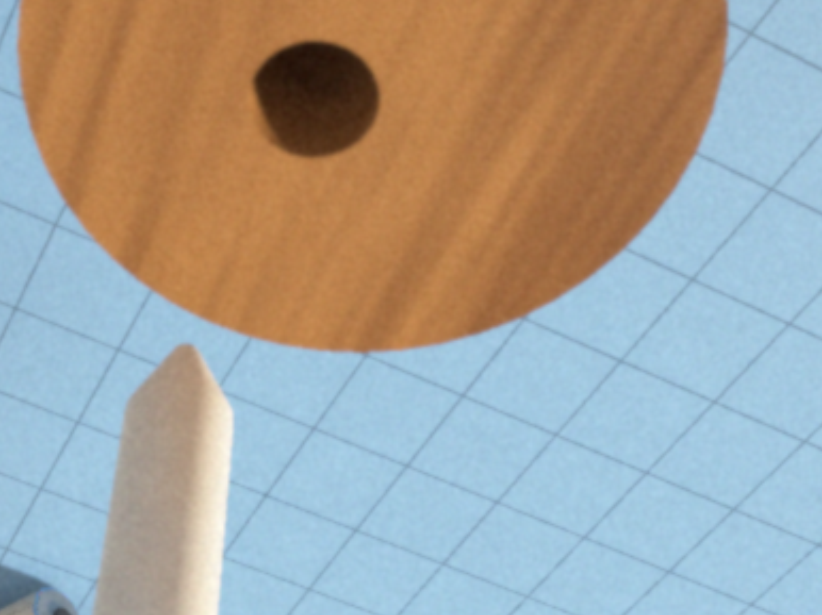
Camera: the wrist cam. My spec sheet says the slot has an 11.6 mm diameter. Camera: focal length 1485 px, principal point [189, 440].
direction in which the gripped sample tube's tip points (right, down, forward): [0.08, -0.70, 0.71]
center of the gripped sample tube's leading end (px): [186, 353]
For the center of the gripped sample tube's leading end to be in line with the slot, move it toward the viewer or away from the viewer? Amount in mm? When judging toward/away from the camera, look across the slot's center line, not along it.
toward, 28.0 mm
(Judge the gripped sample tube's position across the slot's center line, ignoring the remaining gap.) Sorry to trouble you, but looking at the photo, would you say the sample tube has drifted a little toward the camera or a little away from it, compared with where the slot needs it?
away
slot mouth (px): [313, 100]
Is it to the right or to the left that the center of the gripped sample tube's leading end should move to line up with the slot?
right
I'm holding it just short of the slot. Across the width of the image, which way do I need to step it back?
To the right.
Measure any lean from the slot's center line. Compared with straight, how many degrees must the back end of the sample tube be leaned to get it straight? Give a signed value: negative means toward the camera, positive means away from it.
-2°
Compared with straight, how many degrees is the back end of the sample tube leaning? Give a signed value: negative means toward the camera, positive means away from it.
+2°
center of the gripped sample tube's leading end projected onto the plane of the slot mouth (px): [187, 339]
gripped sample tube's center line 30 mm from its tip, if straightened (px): [158, 574]
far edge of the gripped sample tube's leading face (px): [185, 362]
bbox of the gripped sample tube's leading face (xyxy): [173, 343, 199, 362]
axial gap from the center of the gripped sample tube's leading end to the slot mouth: 2.1 mm
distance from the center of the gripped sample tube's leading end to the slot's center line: 29.6 mm
